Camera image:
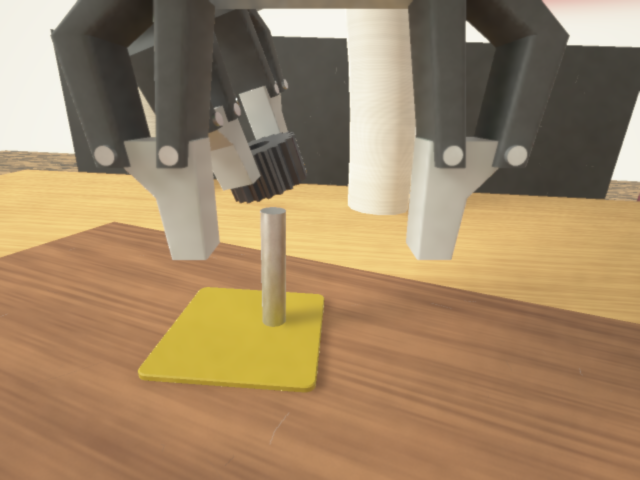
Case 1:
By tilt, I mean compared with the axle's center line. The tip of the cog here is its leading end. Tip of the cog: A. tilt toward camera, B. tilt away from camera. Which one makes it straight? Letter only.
A
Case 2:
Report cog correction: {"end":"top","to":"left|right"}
{"end":"top","to":"right"}
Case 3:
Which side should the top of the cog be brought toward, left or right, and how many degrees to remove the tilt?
Right, 20°
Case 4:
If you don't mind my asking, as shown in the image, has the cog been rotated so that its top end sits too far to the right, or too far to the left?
Its top end sits 20° too far to the left.
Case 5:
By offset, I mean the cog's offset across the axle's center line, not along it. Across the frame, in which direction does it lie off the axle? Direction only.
left
